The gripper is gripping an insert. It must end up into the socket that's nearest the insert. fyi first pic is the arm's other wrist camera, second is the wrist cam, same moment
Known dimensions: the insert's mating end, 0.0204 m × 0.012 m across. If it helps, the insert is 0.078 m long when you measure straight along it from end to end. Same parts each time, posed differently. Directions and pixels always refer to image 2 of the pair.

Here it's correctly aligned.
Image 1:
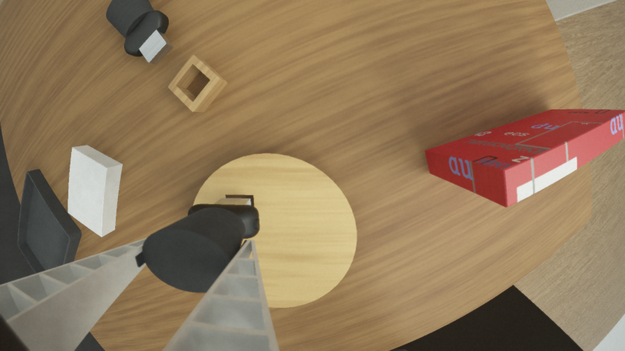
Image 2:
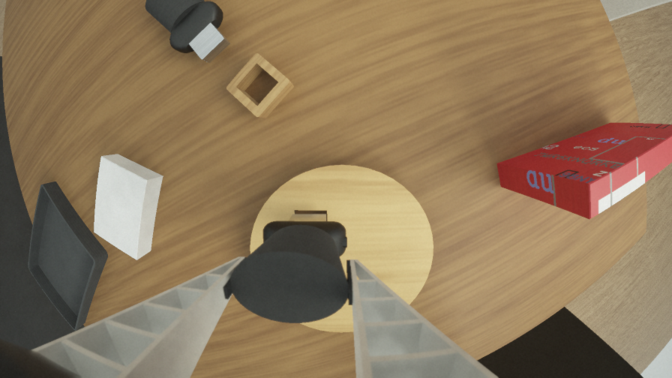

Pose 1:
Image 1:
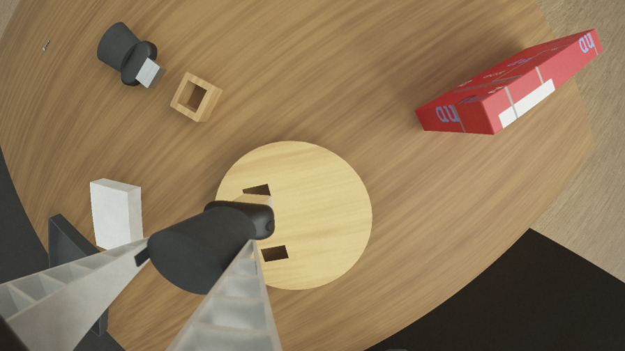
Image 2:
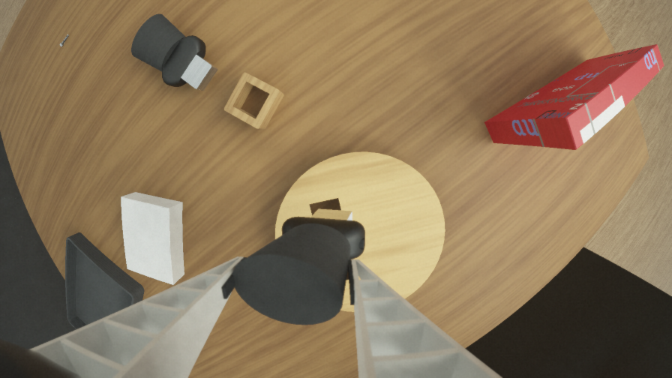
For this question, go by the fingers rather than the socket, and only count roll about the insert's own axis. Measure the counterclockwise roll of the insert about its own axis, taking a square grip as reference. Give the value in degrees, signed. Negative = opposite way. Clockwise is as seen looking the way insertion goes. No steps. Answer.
0.4
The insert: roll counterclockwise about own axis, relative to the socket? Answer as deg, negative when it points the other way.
-12.7
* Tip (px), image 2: (335, 219)
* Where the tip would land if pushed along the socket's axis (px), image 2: (336, 208)
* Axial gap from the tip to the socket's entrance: 26.4 mm

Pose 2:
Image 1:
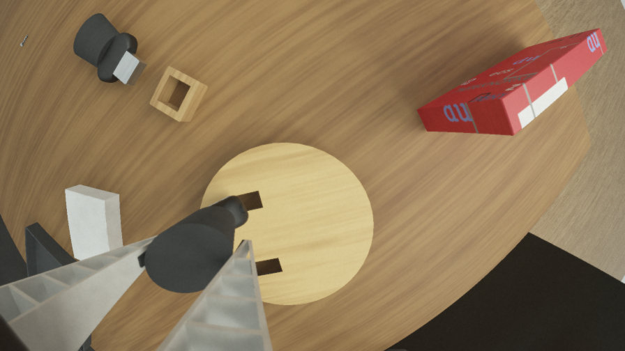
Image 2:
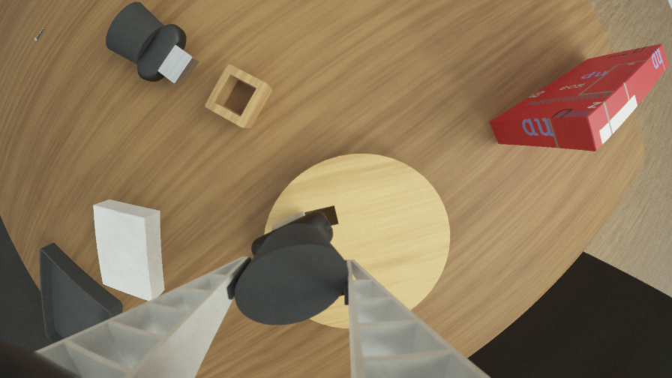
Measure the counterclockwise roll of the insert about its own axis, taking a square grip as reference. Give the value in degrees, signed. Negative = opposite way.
24.6
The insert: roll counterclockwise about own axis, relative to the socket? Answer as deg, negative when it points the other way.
11.8
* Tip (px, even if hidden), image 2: (292, 226)
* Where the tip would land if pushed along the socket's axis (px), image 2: (292, 225)
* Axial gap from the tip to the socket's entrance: 2.3 mm

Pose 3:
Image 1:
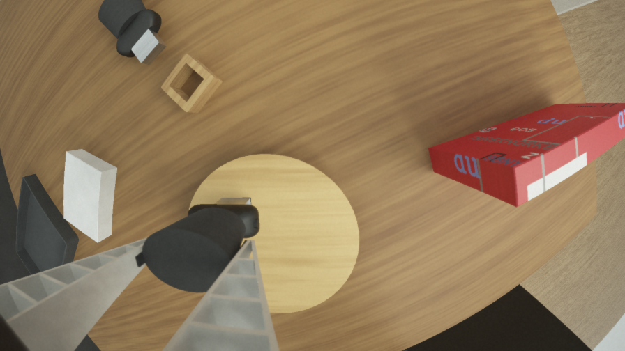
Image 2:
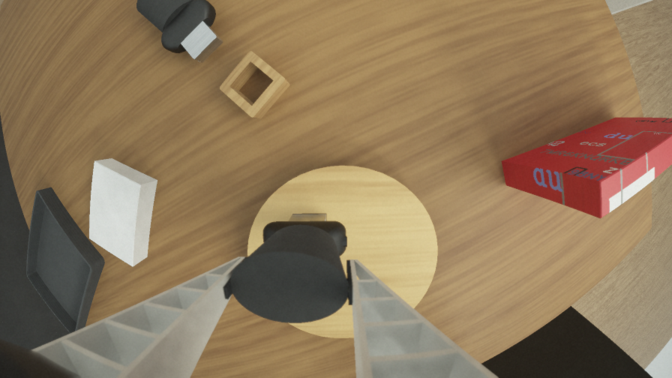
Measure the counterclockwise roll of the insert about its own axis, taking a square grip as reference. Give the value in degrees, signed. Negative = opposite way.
1.0
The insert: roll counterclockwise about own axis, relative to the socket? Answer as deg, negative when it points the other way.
0.0
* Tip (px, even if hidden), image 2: (309, 223)
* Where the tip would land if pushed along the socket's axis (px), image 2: (309, 223)
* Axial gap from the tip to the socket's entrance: 0.2 mm
